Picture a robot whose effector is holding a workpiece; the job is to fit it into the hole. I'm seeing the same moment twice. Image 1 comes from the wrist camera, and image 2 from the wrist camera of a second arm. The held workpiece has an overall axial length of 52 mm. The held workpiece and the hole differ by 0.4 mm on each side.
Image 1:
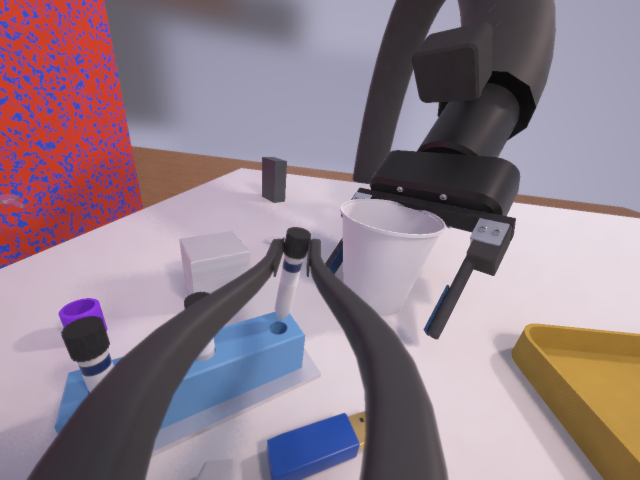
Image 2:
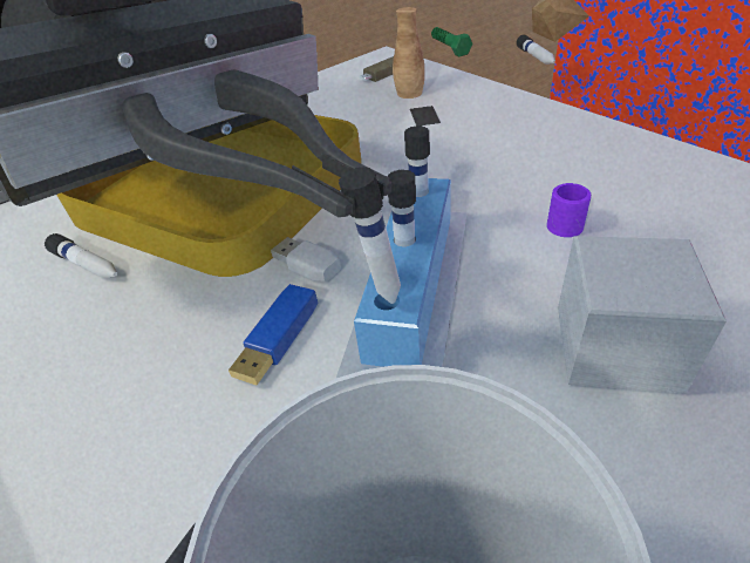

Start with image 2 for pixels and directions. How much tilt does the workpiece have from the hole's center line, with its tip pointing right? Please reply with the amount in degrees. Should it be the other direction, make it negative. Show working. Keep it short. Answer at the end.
Tip at (392, 301)
50 mm back along its center line: (358, 185)
If it were straight, that would be at (381, 177)
The difference has a component of 23.1 px left
At about 3.52 px/mm, that's 23.1 / 3.52 = 6.6 mm
Its top leans asin(6.6 / 50) = 8° that way, so its tip points right
Final answer: 8

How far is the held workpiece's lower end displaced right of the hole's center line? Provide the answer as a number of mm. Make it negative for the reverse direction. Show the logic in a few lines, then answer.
Tip at (392, 301), hole at (386, 300)
Gap along the axis ≈ 2.5 mm
Pushed straight in, it lands at (393, 306)
Its miss has a component of 5.7 px right
Scale that way ≈ 2.8 px/mm
Offset = 5.7 / 2.8 = 2.0 mm
Final answer: 2.0

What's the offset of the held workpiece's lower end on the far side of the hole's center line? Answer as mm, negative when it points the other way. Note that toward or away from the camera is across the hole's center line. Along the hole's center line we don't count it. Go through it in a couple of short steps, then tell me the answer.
Image 2: tip at (392, 301), hole at (386, 300)
Image 1: tip at (280, 319), hole at (278, 327)
Let g be the gap along the axis, d the offset away from image 2's camera, and s the offset to the right in image 2
s ≈ 2.0 mm
In image 2 it looks -0.4 mm out along the axis: 0.71 g + 0.71 d - 0.01 s = -0.4
In image 1 it looks 4.2 mm out along the axis: 0.72 g - 0.45 d + 0.53 s = 4.2
Solving: g = 2.5 mm, d = -3.0 mm
Final answer: -3.0
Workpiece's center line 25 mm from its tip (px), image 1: (288, 282)
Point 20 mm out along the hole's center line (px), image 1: (279, 296)
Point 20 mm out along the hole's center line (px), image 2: (382, 258)
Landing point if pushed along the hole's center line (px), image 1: (280, 323)

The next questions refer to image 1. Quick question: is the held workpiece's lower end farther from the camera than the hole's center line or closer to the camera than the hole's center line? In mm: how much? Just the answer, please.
3.5 mm farther

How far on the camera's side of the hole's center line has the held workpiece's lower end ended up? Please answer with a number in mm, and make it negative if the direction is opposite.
-3.5
